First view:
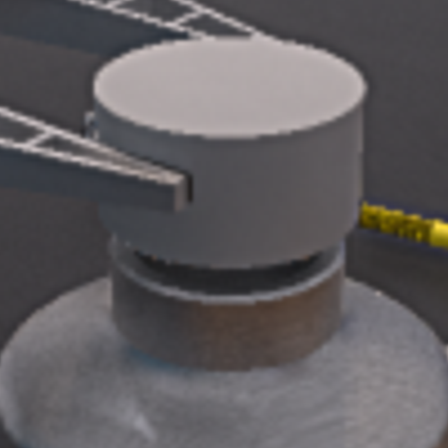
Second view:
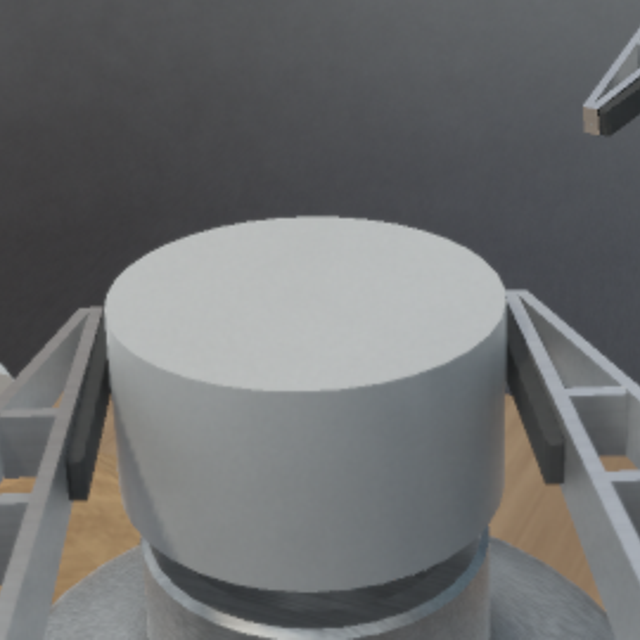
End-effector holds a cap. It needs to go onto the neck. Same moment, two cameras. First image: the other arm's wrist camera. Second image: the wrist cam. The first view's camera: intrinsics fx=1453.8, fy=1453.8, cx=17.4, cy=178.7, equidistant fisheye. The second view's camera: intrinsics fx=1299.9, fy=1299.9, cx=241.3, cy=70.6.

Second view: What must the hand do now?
It's lined up and straight, so slide it straight on.
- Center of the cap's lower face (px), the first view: (228, 206)
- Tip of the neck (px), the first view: (227, 239)
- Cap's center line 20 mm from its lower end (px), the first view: (229, 107)
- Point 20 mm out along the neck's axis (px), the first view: (228, 142)
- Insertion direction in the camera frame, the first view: [0.06, 0.91, 0.42]
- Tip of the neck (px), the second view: (313, 516)
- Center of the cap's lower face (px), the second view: (310, 469)
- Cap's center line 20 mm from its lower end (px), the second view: (304, 327)
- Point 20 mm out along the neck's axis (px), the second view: (308, 377)
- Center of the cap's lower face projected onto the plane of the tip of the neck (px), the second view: (312, 516)
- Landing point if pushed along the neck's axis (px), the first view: (228, 239)
